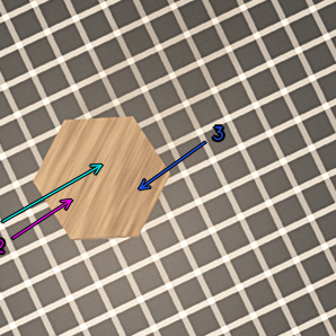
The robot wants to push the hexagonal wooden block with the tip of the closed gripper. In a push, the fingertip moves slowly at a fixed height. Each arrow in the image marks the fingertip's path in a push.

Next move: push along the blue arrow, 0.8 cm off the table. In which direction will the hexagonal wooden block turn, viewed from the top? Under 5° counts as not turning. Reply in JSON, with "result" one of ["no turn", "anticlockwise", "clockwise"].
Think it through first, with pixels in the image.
The push goes from (205, 142) to (139, 188).
In the image, it goes mostly left.
The center of mass is at (102, 180).
The push's line passes below the center of mass.
Pushing left, below the center of mass, turns it clockwise.
Answer: {"result": "clockwise"}
